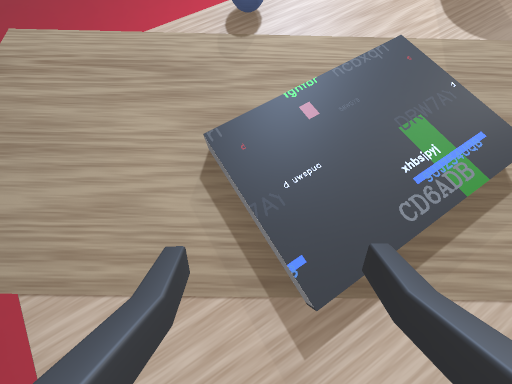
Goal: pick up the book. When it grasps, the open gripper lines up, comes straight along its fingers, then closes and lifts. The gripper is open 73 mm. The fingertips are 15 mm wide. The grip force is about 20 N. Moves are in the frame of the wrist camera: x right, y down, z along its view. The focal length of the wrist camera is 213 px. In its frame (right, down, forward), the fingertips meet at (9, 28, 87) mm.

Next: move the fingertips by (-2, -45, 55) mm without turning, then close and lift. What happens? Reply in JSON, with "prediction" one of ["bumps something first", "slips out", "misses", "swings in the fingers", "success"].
{"prediction": "bumps something first"}

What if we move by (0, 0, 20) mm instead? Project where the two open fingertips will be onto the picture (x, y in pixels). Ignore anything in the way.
(200, 247) and (344, 245)

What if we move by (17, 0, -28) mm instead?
(215, 294) and (476, 289)

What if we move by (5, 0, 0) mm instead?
(201, 260) and (378, 258)

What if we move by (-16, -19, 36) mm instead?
(179, 207) and (305, 206)

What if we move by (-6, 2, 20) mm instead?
(188, 251) and (332, 249)
